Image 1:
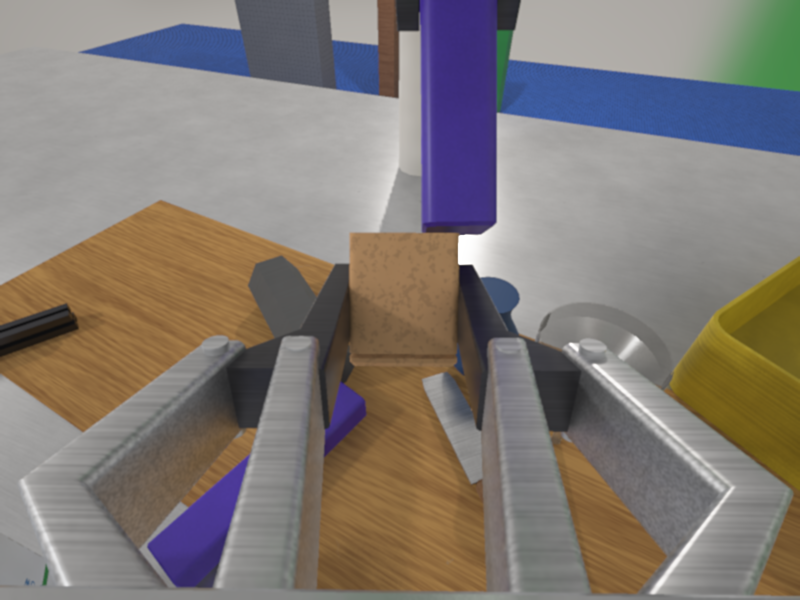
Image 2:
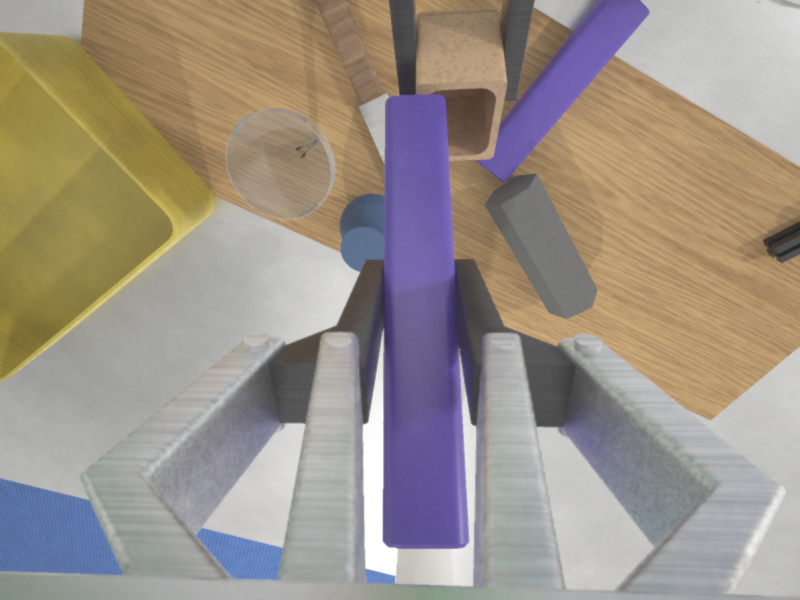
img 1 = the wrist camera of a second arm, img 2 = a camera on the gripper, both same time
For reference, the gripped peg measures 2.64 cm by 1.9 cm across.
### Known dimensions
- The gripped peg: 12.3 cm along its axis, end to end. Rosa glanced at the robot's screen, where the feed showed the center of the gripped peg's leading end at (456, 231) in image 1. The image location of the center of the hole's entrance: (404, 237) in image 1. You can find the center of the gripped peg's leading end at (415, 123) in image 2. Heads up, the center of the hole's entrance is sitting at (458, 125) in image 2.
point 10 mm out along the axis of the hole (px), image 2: (459, 149)
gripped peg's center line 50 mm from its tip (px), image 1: (455, 47)
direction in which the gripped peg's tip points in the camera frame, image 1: [0.01, 1.00, 0.05]

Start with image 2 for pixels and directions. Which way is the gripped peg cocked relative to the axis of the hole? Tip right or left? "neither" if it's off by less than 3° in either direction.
neither

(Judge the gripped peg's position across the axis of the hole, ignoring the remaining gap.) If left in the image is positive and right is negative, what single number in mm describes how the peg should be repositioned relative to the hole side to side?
-14.4 mm

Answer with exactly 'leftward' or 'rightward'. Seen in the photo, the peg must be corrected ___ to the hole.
rightward
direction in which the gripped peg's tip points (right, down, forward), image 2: [-0.01, -0.94, 0.34]
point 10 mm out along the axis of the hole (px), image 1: (404, 201)

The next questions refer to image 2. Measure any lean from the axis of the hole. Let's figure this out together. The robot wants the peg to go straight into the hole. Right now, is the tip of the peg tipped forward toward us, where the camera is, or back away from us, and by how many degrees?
Forward toward us, 2 degrees.

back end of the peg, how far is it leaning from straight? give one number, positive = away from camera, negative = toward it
+2°
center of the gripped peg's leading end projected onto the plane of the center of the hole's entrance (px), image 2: (415, 120)

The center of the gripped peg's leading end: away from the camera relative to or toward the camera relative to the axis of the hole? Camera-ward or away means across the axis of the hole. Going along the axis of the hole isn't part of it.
toward
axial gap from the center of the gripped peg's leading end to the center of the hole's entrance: 1.4 mm
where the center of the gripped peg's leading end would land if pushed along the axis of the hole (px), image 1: (456, 236)
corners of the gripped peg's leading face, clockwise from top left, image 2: (387, 95), (442, 93), (439, 147), (392, 148)
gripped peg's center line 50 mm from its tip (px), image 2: (418, 259)

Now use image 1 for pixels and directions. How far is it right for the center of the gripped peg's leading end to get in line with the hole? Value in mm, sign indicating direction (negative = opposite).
-14.6

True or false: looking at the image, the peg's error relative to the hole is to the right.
True

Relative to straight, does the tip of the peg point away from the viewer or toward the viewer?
toward

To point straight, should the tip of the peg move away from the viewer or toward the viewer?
away
